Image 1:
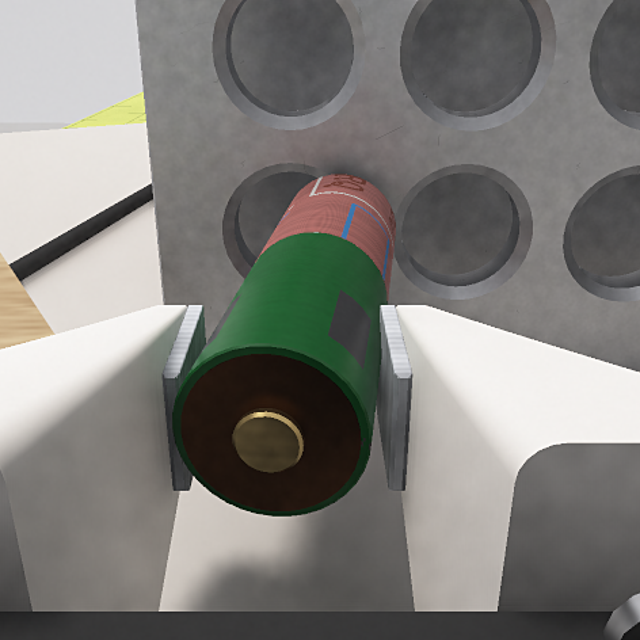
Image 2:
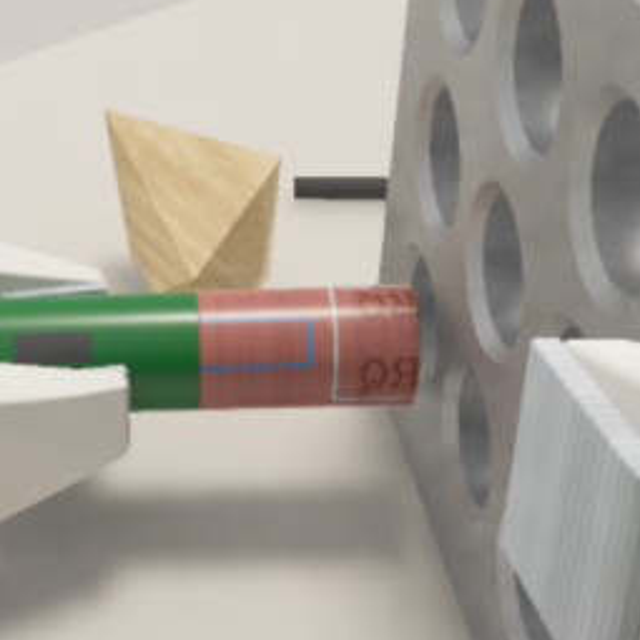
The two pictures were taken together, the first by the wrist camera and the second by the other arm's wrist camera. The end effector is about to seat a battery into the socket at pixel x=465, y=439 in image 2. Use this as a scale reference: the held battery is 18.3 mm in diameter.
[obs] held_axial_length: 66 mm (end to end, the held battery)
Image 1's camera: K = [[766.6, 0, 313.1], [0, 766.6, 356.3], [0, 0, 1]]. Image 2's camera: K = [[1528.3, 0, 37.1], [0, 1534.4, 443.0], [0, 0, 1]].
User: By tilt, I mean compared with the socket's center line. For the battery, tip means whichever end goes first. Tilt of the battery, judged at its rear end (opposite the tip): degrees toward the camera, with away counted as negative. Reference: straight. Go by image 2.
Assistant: -4°
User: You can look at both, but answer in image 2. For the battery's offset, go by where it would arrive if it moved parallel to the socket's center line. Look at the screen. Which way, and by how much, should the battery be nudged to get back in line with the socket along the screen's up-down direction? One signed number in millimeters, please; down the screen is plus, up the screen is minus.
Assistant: +15 mm
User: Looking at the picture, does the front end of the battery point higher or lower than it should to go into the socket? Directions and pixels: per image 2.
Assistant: lower
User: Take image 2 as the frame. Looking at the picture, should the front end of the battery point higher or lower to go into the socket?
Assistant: higher
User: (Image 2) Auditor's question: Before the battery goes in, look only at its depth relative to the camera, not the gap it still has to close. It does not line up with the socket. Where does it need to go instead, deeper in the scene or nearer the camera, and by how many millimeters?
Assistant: Nearer the camera, 15 mm
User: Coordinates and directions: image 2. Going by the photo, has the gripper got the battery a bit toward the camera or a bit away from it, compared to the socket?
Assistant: A bit away from the camera, 15 mm.
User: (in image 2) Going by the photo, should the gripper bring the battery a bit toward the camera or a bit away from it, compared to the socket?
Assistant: A bit toward the camera, 15 mm.
